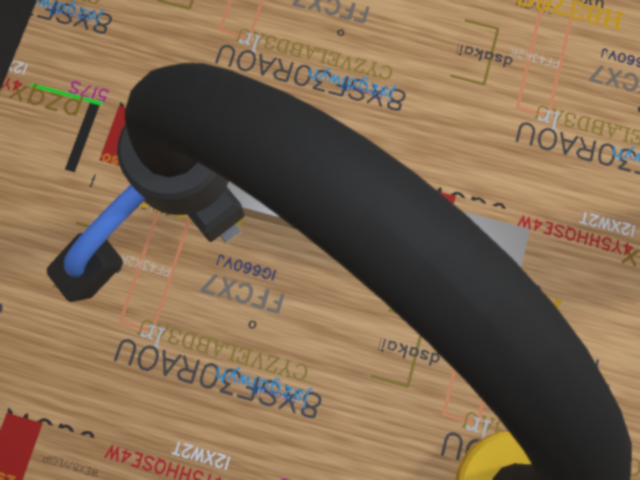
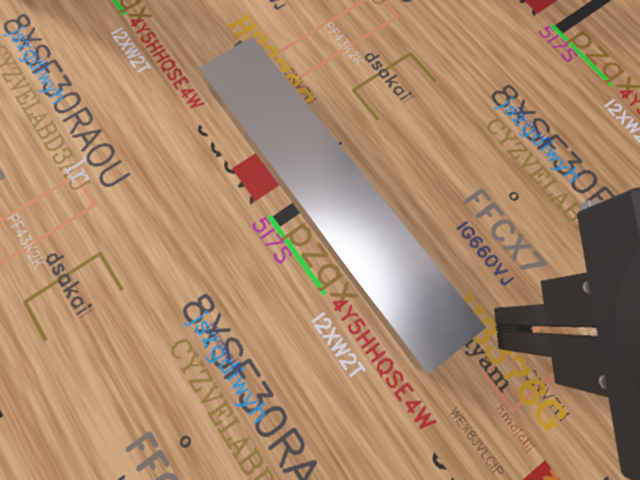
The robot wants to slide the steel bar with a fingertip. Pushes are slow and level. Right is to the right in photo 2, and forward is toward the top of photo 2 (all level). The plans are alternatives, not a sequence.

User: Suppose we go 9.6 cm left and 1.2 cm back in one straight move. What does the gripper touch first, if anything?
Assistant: The steel bar

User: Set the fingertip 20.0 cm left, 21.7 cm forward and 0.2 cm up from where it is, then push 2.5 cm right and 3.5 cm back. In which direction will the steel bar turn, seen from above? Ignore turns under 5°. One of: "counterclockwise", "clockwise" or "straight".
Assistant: straight

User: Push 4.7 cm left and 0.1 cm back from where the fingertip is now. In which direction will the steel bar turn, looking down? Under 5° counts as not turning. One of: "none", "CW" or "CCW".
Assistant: CW
